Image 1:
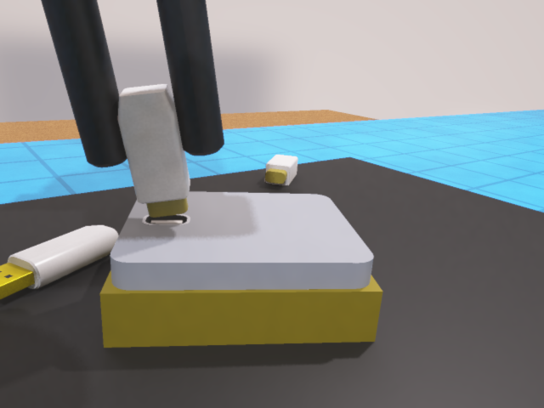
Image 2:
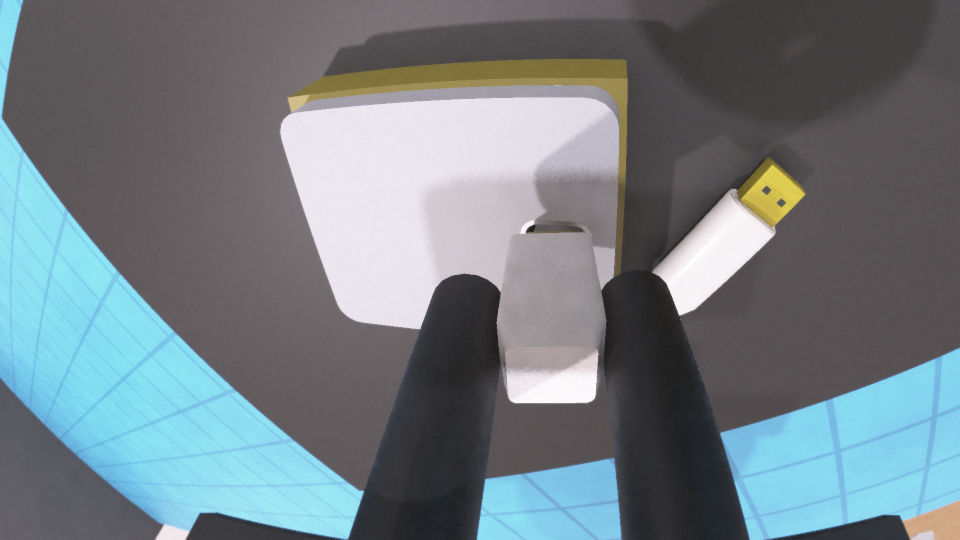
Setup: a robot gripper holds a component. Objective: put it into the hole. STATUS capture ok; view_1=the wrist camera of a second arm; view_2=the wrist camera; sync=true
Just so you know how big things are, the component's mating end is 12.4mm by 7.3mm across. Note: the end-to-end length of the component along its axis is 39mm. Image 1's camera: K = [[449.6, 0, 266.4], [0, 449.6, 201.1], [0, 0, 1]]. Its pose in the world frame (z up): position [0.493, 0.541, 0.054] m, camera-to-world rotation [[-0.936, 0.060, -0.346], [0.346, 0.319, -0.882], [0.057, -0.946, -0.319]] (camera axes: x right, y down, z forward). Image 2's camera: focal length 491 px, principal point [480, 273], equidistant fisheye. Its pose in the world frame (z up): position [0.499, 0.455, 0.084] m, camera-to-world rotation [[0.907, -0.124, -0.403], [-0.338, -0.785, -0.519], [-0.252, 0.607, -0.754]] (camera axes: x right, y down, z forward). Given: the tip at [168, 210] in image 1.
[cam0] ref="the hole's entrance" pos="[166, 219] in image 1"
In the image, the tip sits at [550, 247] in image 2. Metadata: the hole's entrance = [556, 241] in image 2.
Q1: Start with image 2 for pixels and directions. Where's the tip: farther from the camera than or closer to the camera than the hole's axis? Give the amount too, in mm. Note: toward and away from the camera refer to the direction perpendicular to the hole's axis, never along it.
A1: 0.5 mm closer
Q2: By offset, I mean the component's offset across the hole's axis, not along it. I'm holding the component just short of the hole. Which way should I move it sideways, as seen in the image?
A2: Right.
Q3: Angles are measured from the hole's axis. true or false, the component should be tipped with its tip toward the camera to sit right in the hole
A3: true
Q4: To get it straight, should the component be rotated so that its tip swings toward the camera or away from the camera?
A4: Toward the camera
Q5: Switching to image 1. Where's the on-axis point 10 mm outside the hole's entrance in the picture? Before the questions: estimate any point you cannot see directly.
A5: [166, 190]
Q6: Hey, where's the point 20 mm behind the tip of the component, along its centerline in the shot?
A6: [156, 152]
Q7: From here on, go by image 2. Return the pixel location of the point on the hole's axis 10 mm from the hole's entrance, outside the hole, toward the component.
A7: [549, 270]
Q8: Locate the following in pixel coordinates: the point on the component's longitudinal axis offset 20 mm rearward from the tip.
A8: [551, 301]
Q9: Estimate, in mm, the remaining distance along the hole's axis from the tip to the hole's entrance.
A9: 3.3 mm
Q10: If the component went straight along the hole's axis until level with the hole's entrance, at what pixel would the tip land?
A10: [552, 238]
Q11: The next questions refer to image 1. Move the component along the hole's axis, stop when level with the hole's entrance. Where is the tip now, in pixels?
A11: [168, 220]
